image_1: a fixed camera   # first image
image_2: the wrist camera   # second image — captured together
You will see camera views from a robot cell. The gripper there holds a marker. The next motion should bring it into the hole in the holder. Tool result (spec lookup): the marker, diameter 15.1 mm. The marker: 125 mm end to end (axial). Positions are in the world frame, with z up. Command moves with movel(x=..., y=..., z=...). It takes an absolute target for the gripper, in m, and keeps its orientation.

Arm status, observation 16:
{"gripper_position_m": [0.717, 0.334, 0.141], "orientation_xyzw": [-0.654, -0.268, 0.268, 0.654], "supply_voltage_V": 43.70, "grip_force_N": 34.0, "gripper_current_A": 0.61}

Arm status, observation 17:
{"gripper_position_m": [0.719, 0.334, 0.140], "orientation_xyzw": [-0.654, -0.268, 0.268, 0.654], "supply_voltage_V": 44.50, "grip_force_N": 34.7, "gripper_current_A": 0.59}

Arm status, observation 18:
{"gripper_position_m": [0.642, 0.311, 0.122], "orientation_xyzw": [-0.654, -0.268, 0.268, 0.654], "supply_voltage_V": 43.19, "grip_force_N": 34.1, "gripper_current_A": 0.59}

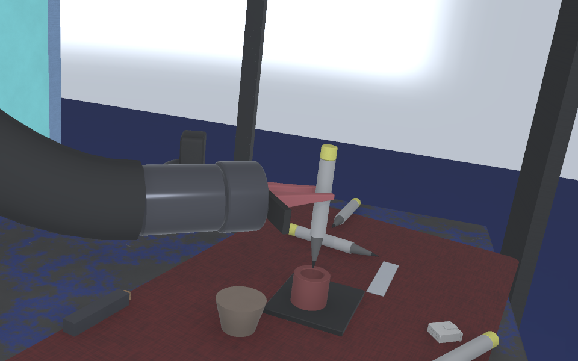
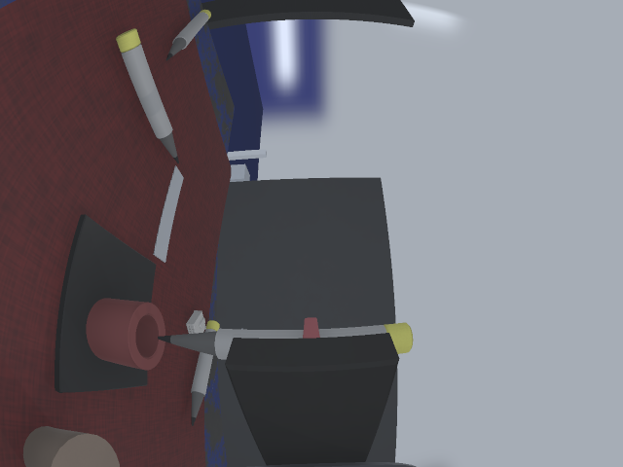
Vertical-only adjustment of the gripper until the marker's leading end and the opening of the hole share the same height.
movel(x=0.642, y=0.311, z=0.116)
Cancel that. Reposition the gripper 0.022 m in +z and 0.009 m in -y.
movel(x=0.642, y=0.302, z=0.144)
